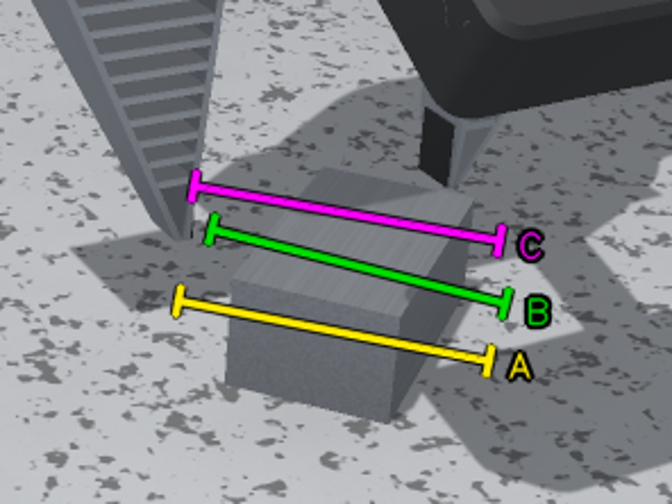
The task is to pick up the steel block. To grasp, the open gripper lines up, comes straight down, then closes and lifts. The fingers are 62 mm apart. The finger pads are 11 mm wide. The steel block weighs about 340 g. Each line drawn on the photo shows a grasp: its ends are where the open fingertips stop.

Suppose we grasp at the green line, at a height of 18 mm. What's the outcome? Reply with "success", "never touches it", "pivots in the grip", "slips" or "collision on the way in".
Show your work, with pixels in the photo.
Open fingertips: [211, 229] and [505, 303]
Way in: clear.
The fingers overlap it by 5 mm from their tips.
Width at the pads: 33 mm
Once gripped, the pads press on it head-on.
Weight: about 340 g
Center of mass: [354, 288], 2 mm horizontally from the middle of where it's gripped
The pads can hold that.
Answer: success
